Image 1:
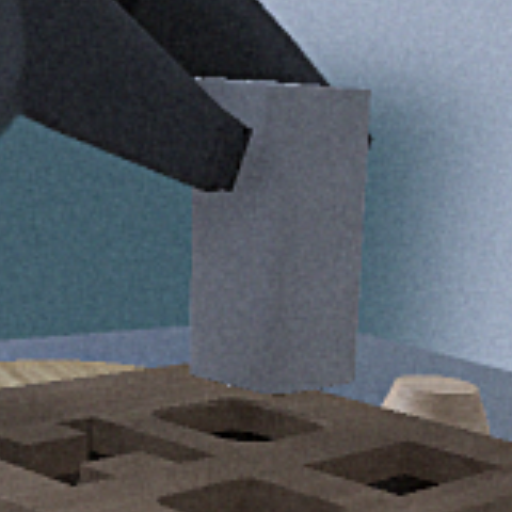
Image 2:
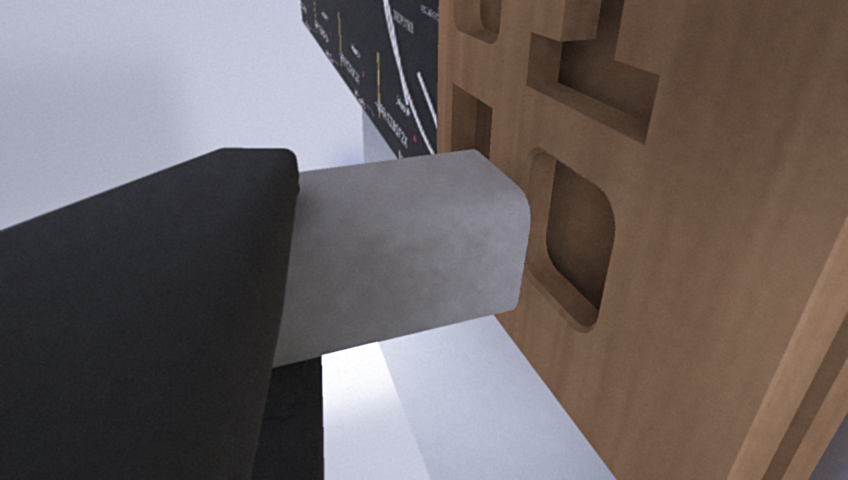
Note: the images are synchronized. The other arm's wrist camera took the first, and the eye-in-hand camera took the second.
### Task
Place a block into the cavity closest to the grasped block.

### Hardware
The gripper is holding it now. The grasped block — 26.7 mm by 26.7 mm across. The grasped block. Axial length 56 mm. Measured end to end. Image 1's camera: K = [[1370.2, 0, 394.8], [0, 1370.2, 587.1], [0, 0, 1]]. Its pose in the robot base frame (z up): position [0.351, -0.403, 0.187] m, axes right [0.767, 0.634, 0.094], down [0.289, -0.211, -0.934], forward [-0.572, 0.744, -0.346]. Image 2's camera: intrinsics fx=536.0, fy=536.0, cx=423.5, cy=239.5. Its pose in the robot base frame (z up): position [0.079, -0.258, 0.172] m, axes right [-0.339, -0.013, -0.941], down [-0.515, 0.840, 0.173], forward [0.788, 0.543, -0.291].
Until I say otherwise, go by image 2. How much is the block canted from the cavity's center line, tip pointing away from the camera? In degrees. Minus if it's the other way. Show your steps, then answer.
Tip at (491, 228)
30 mm back along its center line: (344, 255)
If it were straight, that would be at (343, 255)
The difference has a component of 0.7 px towards the camera
At about 0.81 px/mm, that's 0.7 / 0.81 = 0.9 mm
Its tail end leans asin(0.9 / 30) = 2° that way, so its tip points away from the camera
Answer: 2
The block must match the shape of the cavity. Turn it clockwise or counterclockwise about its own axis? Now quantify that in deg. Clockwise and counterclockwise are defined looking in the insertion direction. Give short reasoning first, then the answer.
Across its tip, its midline runs from (485, 281) to (498, 167)
Matched to the cavity, that would run from (486, 282) to (496, 166)
So it's rolled about 2° clockwise
Answer: 2° counterclockwise
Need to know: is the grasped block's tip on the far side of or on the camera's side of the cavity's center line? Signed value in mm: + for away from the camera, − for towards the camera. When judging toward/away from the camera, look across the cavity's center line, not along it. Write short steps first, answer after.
Image 2: tip at (491, 228), cavity at (557, 238)
Image 1: tip at (272, 376), cavity at (242, 418)
Let g be the gap along the axis, d the offset away from image 2's camera, and s the offset downward in image 2
s ≈ -4.4 mm
In image 2 it looks 12.2 mm out along the axis: 0.86 g + 0.51 d + 0.01 s = 12.2
In image 1 it looks 5.6 mm across the axis (right is positive): 0.99 d + 0.15 s = 5.6
Solving: g = 10.5 mm, d = 6.3 mm
Answer: 6.3
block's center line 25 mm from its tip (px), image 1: (277, 251)
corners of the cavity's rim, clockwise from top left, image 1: (144, 412), (240, 396), (338, 424), (245, 443)
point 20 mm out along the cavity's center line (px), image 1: (248, 323)
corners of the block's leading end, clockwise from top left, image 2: (467, 141), (535, 199), (515, 320), (459, 248)
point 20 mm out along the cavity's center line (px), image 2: (462, 257)
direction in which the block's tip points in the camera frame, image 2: [0.93, -0.17, 0.32]
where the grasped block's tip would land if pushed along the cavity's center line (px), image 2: (537, 219)
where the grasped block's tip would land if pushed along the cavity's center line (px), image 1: (269, 426)
